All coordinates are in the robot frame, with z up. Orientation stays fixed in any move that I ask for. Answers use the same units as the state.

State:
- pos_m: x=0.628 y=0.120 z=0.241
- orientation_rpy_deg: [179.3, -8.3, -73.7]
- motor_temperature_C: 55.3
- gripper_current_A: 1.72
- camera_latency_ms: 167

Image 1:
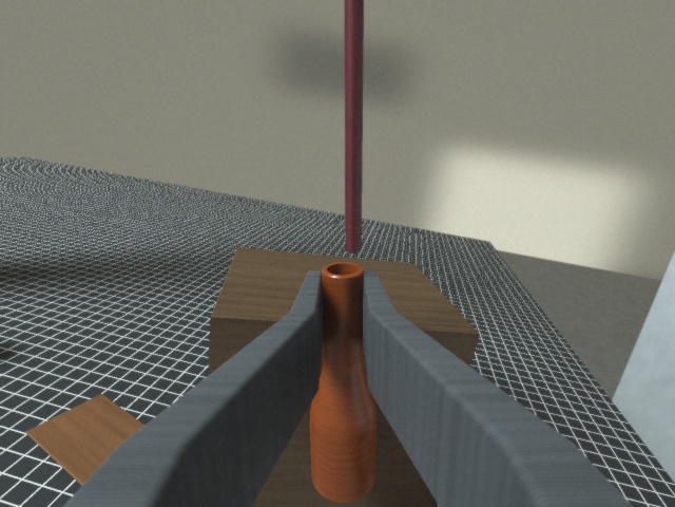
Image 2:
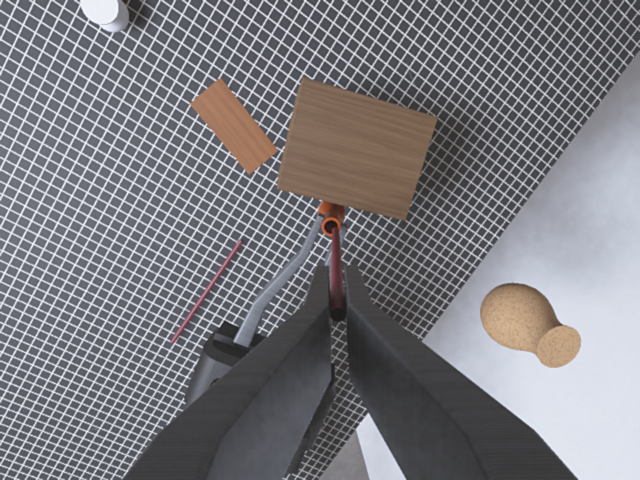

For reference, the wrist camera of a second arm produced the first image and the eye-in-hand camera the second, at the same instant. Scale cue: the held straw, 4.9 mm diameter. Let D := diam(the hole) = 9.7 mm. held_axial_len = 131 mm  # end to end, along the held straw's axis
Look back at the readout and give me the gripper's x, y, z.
x=0.628 y=0.120 z=0.241
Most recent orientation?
[179.3, -8.3, -73.7]
